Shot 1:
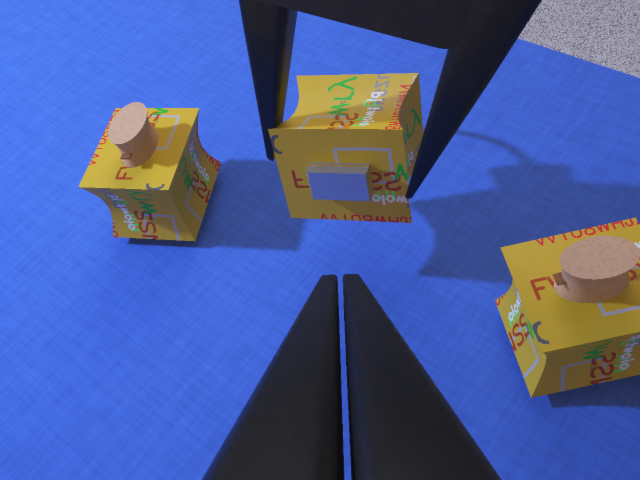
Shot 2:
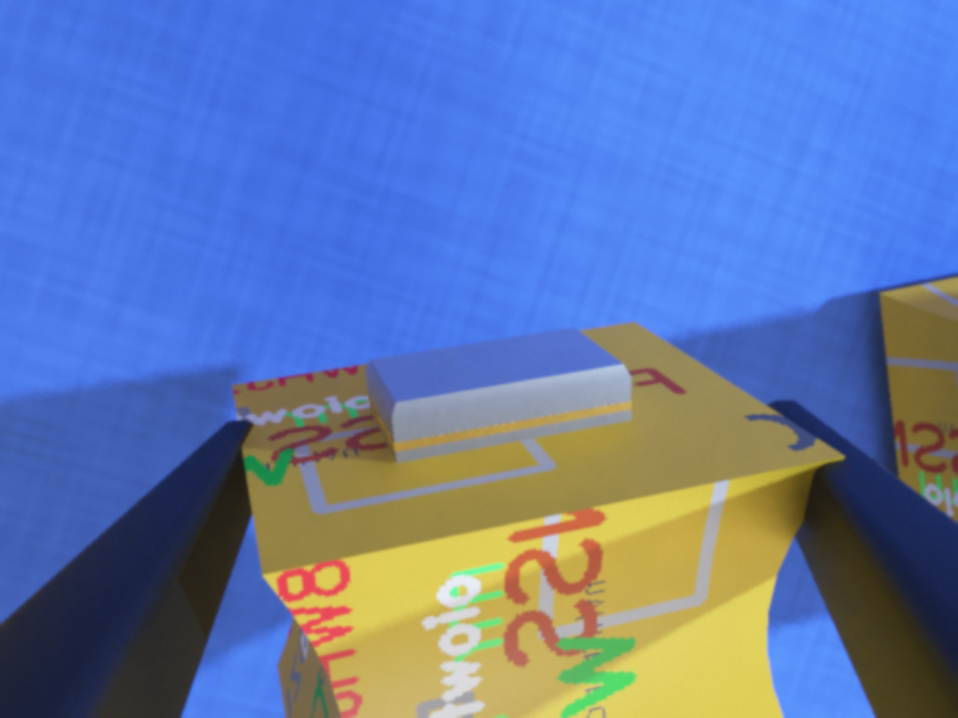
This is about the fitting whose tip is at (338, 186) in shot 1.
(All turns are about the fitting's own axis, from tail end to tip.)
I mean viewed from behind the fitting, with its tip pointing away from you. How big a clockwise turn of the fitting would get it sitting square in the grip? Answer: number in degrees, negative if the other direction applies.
-17

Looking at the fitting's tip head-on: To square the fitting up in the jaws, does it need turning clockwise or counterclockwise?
clockwise
